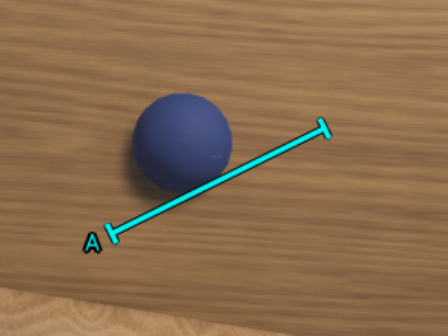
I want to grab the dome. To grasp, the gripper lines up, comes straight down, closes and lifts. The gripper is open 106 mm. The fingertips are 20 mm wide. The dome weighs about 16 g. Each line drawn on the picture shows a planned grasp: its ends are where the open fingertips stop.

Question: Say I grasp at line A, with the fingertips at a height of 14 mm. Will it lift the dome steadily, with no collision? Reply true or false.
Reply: false
